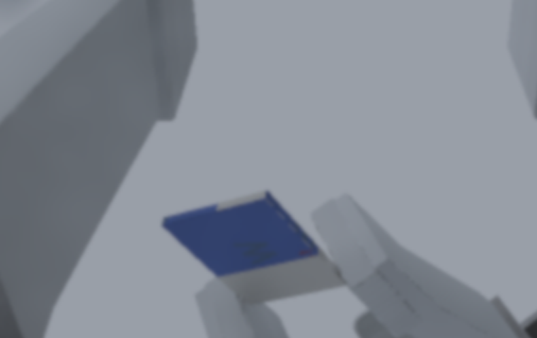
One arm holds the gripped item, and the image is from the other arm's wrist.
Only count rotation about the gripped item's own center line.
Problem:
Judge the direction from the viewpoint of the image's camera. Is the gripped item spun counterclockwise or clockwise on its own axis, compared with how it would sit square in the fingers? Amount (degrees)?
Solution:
clockwise, 27.1°
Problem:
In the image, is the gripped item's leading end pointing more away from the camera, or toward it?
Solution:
toward
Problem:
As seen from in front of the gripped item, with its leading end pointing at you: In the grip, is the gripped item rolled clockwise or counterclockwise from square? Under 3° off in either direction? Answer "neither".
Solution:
clockwise
